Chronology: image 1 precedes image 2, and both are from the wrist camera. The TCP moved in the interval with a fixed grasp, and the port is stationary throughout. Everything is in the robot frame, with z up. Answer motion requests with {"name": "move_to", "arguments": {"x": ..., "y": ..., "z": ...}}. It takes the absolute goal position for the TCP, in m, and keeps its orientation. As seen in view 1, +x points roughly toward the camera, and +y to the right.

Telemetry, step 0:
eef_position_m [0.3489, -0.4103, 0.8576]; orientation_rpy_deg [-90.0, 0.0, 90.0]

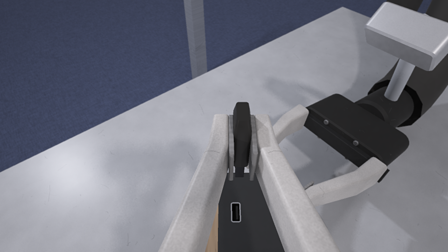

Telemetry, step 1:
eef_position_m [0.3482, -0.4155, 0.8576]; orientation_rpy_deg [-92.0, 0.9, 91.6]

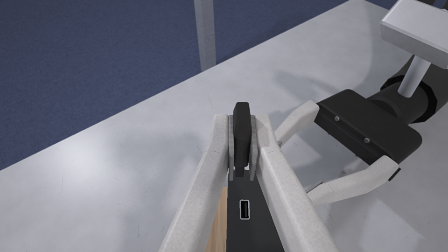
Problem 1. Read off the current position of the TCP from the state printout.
[0.3482, -0.4155, 0.8576]

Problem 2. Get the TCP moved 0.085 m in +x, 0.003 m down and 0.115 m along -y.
{"name": "move_to", "arguments": {"x": 0.4332, "y": -0.5305, "z": 0.8546}}

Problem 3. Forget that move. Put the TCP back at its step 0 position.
{"name": "move_to", "arguments": {"x": 0.3489, "y": -0.4103, "z": 0.8576}}
